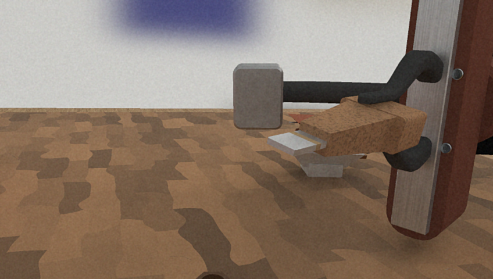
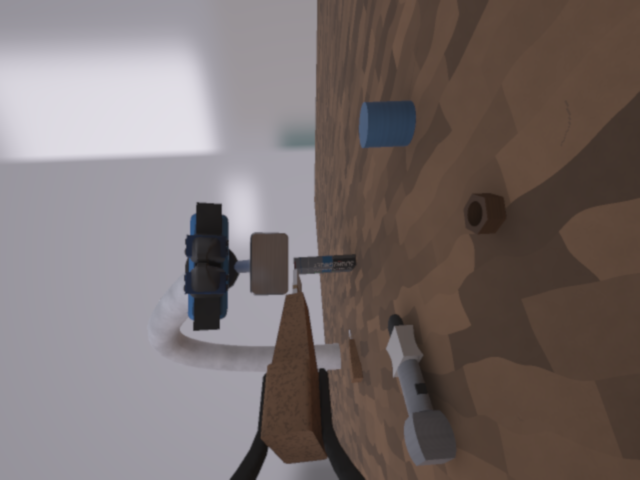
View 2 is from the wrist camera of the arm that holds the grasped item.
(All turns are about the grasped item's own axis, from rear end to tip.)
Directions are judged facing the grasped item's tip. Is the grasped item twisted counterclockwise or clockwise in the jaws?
clockwise
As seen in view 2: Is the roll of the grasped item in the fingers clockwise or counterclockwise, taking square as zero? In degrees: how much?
10° counterclockwise
